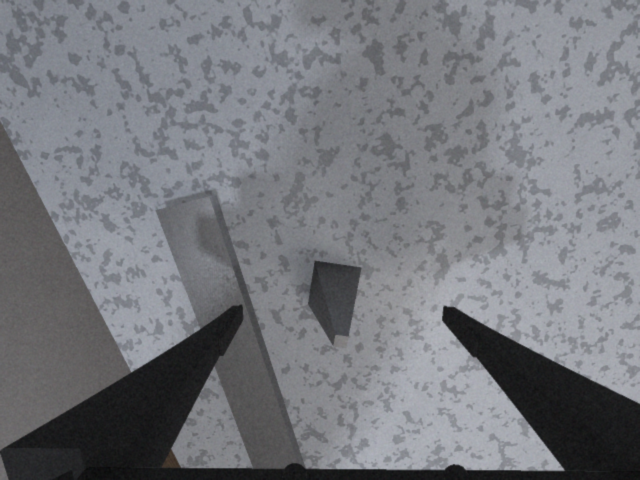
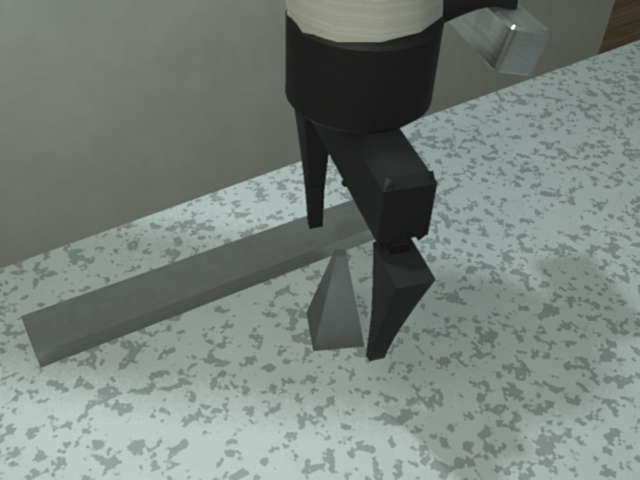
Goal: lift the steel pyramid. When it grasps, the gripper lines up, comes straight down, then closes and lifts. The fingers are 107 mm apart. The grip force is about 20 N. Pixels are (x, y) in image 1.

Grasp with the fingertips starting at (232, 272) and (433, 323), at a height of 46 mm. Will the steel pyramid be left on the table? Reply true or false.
true
